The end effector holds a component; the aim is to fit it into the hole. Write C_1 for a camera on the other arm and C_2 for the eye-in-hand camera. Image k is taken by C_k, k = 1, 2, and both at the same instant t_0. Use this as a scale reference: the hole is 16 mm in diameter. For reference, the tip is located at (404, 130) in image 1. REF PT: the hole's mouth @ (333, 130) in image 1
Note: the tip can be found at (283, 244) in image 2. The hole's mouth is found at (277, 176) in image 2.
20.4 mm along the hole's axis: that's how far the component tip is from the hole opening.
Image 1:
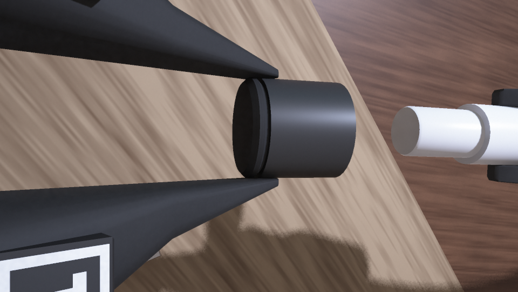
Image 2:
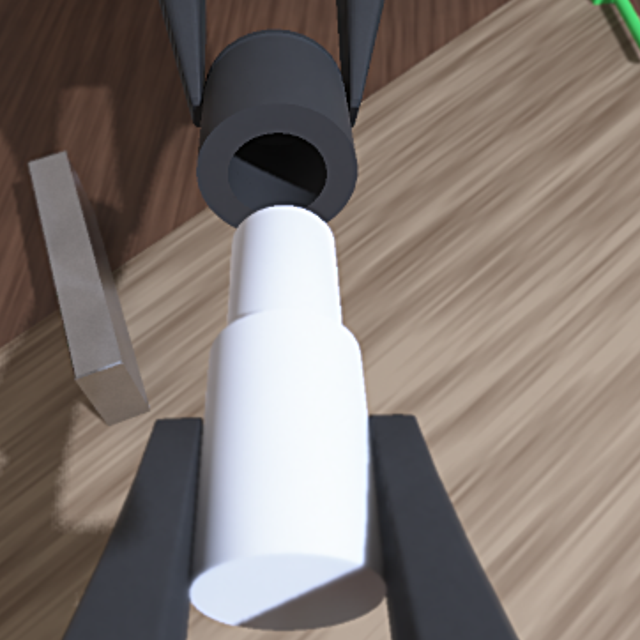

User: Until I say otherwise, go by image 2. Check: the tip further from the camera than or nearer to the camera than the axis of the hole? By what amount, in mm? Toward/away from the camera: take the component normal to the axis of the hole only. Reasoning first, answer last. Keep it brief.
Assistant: Image 2: tip at (283, 244), hole at (277, 176)
Image 1: tip at (404, 130), hole at (333, 130)
Let g be the gap along the axis, d the offset away from image 2's camera, and s the offset to the right in image 2
s ≈ 0.4 mm
In image 2 it looks 9.3 mm out along the axis: 0.58 g + 0.81 d = 9.3
In image 1 it looks 19.8 mm out along the axis: 0.9 g - 0.43 d = 19.8
Solving: g = 20.5 mm, d = -3.2 mm
Final answer: nearer, 3.2 mm

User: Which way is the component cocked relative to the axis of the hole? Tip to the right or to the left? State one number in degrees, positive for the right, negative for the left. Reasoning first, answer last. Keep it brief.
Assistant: Tip at (283, 244)
30 mm back along its center line: (285, 426)
If it were straight, that would be at (290, 425)
The difference has a component of 4.6 px to the left
At about 9.21 px/mm, that's 4.6 / 9.21 = 0.5 mm
Its rear end leans asin(0.5 / 30) = 1° that way, so its tip points to the right
Final answer: 1
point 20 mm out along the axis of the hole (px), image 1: (396, 132)
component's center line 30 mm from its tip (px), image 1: (491, 135)
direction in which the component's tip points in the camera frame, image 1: [-0.96, -0.03, -0.26]
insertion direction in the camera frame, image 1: [-0.96, -0.02, -0.26]
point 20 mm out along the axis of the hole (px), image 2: (280, 259)
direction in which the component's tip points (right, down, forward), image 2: [-0.02, -0.72, 0.69]
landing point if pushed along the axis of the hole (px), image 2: (279, 159)
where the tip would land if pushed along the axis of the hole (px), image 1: (338, 128)
